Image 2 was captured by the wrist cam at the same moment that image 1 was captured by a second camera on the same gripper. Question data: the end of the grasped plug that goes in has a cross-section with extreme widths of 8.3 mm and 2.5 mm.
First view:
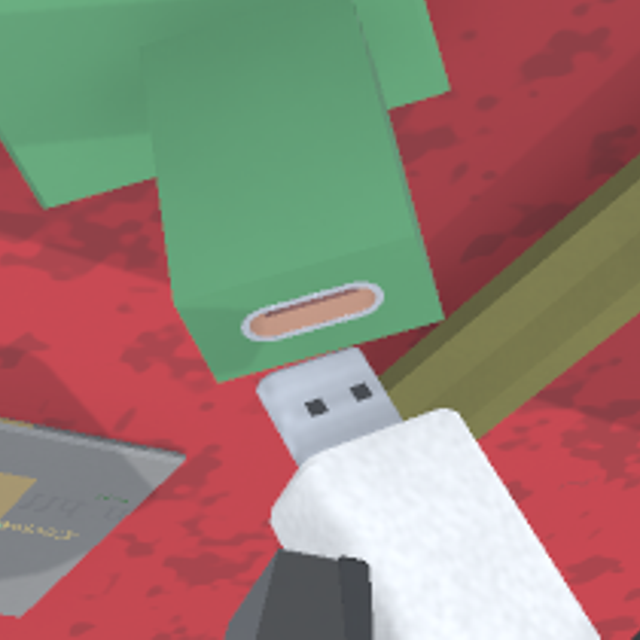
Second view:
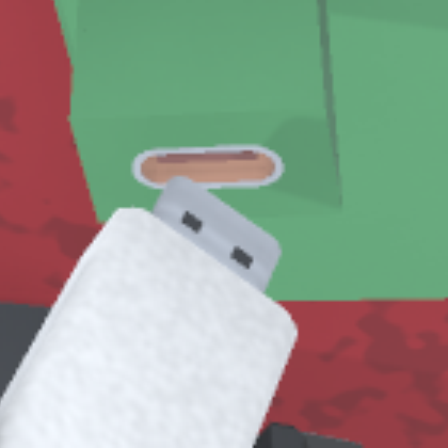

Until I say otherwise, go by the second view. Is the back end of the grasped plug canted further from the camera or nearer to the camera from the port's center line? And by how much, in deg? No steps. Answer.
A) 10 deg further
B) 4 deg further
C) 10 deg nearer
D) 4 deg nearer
C

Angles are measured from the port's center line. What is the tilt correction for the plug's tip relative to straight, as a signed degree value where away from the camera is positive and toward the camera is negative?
-10°

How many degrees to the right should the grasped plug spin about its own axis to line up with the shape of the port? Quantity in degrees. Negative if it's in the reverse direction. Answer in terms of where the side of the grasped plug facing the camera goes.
-34

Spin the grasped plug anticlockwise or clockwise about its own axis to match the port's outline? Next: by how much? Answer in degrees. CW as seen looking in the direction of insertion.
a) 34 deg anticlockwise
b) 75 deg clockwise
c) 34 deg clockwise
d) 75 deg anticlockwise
a

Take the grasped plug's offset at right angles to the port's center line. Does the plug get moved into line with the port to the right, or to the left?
left

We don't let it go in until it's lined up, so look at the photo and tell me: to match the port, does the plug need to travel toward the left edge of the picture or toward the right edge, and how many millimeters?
Toward the left edge, 1.1 mm
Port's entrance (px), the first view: [312, 311]
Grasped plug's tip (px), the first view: [307, 367]
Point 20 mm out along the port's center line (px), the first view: [371, 599]
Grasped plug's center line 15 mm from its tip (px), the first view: [427, 573]
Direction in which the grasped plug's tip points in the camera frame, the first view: [-0.47, -0.68, 0.56]
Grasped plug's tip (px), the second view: [224, 216]
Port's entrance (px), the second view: [206, 167]
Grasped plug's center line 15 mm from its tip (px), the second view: [143, 384]
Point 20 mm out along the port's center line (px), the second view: [208, 447]
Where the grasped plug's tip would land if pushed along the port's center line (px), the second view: [223, 167]
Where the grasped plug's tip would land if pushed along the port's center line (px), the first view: [297, 316]

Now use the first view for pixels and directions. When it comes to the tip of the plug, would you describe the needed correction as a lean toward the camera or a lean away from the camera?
Away
